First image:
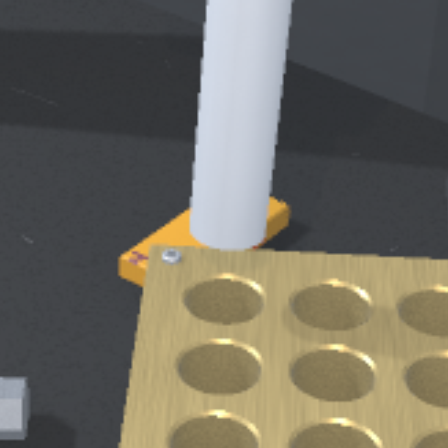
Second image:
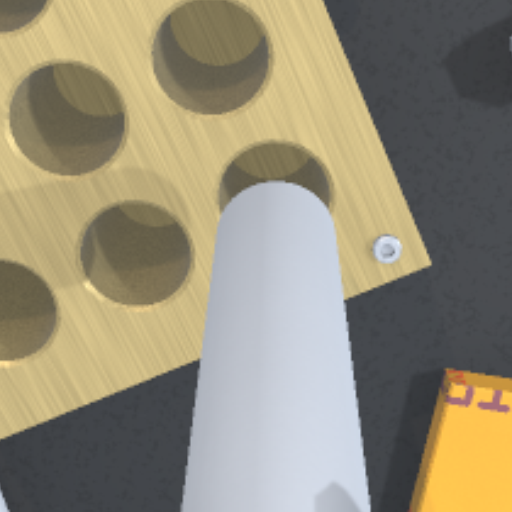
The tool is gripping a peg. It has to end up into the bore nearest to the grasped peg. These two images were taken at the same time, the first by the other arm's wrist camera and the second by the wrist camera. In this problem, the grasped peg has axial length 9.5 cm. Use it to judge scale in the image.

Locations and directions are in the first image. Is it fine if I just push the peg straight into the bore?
No. Tilt the peg's tail end 2.5 degrees left and 2.7 degrees closer to the camera, pivoting on its tip. Then slide it straight in.
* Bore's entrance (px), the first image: [224, 298]
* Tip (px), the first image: [227, 230]
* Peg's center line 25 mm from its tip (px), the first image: [237, 126]
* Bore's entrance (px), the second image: [274, 198]
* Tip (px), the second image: [276, 237]
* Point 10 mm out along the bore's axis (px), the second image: [275, 219]
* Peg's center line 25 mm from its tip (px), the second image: [276, 320]
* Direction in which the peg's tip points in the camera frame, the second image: [0.00, -0.39, 0.92]
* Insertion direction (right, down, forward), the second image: [-0.02, -0.34, 0.94]
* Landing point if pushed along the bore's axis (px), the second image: [273, 196]
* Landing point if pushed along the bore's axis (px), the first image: [224, 299]
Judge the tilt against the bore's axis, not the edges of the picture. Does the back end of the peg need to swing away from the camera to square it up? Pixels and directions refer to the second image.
No
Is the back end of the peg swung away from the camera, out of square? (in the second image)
Yes
